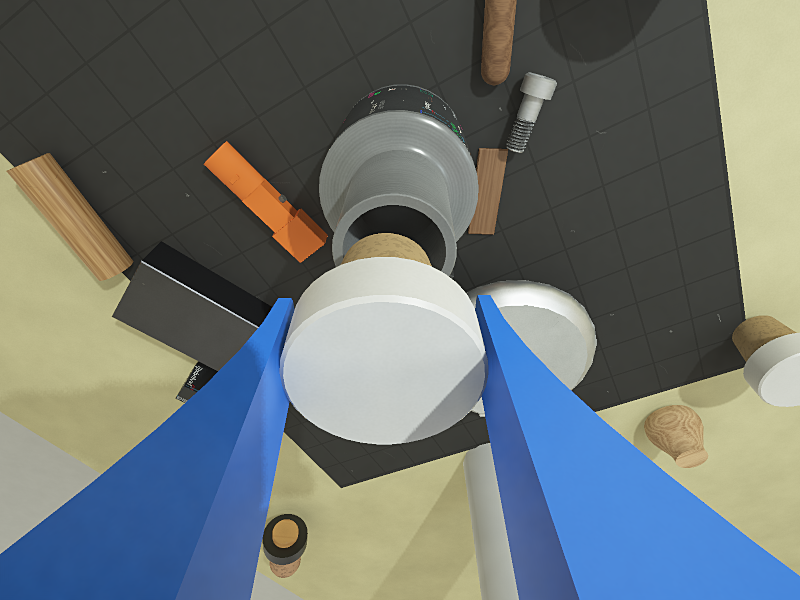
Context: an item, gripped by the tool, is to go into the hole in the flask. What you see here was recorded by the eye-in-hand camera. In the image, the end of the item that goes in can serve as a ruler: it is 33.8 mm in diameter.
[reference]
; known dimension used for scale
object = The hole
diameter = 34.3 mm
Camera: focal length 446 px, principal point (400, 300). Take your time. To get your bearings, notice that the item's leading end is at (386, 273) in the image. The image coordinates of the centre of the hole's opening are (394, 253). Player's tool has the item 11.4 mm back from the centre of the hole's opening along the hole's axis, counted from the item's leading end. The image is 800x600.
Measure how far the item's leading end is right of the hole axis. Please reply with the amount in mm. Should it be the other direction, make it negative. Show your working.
Leading end at (386, 273), hole at (394, 253)
Gap along the axis ≈ 11.4 mm
Pushed straight in, it lands at (388, 255)
Its miss has a component of 6.0 px left
Scale that way ≈ 3.03 px/mm
Offset = 6.0 / 3.03 = 2.0 mm
So: -2.0

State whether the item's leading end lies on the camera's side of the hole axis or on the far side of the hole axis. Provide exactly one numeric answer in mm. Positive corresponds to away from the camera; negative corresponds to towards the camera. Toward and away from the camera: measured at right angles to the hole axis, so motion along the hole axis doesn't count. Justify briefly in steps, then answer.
Leading end at (386, 273), hole at (394, 253)
Gap along the axis ≈ 11.4 mm
Pushed straight in, it lands at (388, 255)
Its miss has a component of 2.1 px away from the camera
Scale that way ≈ 2.66 px/mm
Offset = 2.1 / 2.66 = 0.8 mm
So: 0.8

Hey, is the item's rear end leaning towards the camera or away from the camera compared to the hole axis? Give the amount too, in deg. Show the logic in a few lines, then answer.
If it were straight, the item would be seen about 31° from end-on
It's seen about 33° from end-on
Its rear end leans 33 - 31 = 2° away from the camera, so its leading end points towards the camera
So: Away, 2°
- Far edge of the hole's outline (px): (390, 296)
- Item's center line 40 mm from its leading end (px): (384, 364)
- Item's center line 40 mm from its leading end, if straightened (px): (377, 361)
